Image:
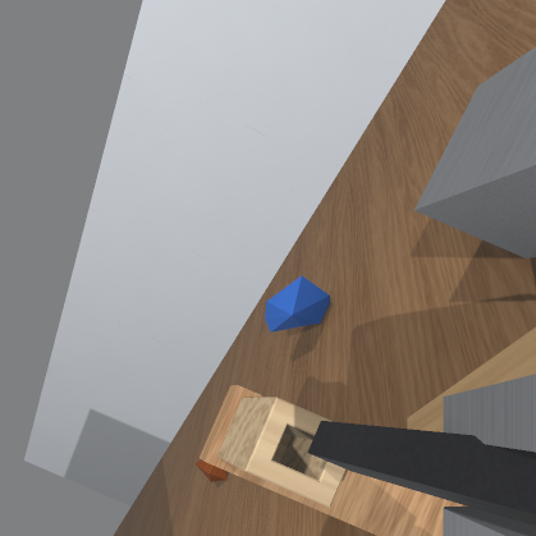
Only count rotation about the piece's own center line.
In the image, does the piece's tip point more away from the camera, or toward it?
Away
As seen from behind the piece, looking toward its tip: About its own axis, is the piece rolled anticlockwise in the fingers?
No
